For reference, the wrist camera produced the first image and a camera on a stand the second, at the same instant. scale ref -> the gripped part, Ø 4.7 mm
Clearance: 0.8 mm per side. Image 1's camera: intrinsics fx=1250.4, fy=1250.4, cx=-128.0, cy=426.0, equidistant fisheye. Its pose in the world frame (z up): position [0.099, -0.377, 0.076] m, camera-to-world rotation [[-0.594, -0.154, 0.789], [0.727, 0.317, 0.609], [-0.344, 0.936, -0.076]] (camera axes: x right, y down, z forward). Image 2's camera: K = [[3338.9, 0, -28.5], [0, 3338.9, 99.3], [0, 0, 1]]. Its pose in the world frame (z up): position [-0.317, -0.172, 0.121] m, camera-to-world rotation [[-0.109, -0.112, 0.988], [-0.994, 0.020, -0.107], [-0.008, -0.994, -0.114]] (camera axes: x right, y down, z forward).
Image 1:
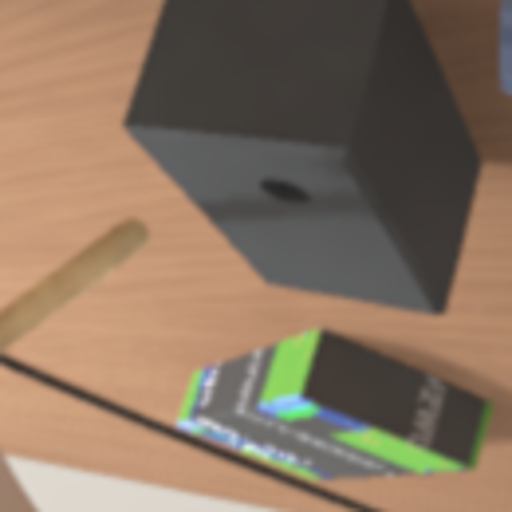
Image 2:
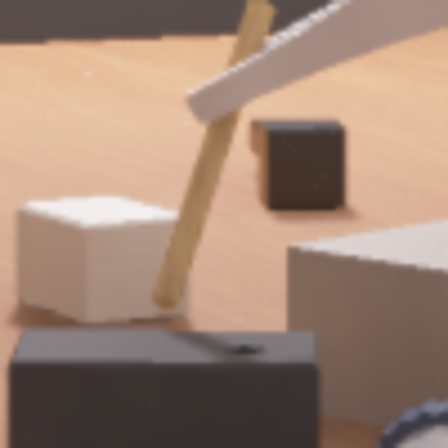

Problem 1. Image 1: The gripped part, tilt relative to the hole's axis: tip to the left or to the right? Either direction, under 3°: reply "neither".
Right
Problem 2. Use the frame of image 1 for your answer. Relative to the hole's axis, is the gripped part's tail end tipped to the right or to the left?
Left
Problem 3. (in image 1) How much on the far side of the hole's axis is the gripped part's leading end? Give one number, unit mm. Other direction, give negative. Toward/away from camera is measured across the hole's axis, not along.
24.2
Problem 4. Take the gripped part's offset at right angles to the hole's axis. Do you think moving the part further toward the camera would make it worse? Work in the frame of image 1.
No
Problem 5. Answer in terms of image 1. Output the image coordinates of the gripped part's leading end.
(145, 225)
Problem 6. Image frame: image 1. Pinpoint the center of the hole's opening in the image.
(285, 191)
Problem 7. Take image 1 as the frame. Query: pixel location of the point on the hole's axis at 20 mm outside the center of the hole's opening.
(236, 353)
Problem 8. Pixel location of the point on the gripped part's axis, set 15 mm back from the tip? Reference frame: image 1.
(56, 290)
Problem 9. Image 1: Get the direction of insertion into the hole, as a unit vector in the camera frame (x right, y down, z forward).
[0.34, -0.94, 0.08]
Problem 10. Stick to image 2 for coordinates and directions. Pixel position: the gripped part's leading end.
(162, 309)
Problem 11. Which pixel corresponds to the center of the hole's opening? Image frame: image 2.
(245, 349)
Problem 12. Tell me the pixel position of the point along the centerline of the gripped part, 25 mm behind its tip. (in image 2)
(207, 172)
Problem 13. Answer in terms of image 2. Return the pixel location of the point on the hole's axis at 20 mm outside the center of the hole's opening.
(245, 221)
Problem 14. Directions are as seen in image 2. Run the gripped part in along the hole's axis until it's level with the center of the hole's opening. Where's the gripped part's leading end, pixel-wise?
(162, 319)
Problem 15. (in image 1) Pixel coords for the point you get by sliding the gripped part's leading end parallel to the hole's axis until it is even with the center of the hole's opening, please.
(149, 213)
